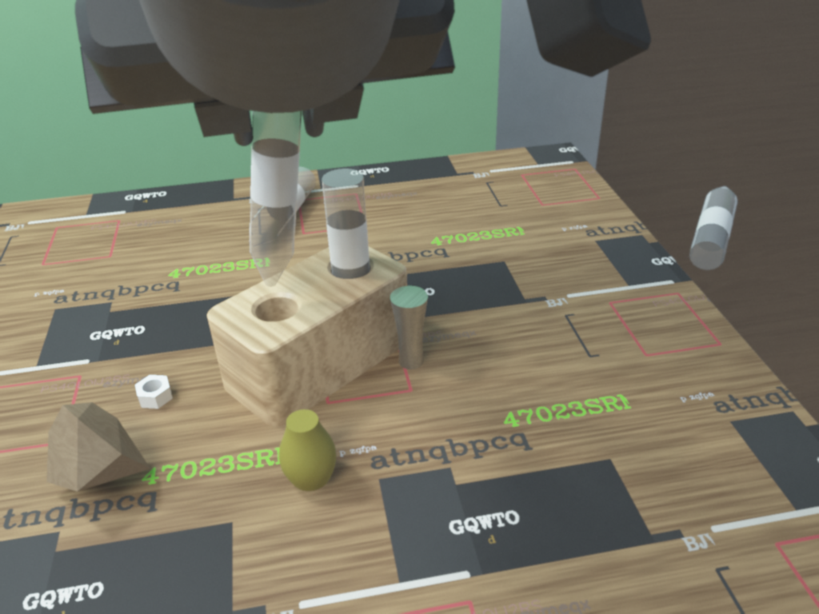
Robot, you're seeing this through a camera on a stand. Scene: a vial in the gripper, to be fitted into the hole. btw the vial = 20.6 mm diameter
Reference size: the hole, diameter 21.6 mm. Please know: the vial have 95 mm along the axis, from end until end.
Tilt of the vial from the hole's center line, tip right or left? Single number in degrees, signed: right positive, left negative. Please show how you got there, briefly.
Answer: Tip at (270, 283)
50 mm back along its center line: (274, 191)
If it were straight, that would be at (255, 192)
The difference has a component of 18.8 px right
At about 2.25 px/mm, that's 18.8 / 2.25 = 8.4 mm
Its tail end leans asin(8.4 / 50) = 10° that way, so its tip points left
Final answer: -10
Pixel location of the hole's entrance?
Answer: (276, 306)
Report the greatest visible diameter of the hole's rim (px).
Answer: 43 px
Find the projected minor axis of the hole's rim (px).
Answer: 25 px
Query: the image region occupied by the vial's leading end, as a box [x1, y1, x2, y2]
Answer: [265, 281, 275, 286]
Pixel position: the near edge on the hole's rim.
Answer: (278, 319)
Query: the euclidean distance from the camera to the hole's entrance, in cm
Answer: 38.3 cm
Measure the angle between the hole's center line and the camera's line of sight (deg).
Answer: 55 degrees
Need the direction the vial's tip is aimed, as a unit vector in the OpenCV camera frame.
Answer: [-0.14, 0.82, 0.56]
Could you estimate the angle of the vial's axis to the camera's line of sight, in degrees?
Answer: 56 degrees
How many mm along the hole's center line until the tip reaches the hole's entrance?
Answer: 14.2 mm
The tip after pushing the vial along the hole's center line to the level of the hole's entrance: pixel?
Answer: (274, 307)
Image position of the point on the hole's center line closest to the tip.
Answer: (272, 283)
